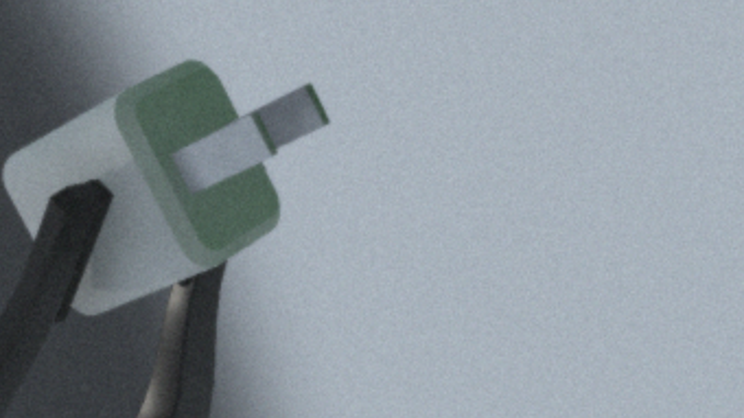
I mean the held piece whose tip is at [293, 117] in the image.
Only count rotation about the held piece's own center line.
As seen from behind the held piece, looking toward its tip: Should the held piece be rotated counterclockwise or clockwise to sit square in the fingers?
counterclockwise
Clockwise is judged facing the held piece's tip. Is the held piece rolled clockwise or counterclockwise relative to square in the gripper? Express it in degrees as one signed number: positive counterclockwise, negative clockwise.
+12
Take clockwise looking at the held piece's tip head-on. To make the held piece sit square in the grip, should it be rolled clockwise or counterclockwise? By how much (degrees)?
12 deg clockwise
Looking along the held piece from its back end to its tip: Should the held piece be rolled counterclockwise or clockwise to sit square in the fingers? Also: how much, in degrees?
12 deg counterclockwise
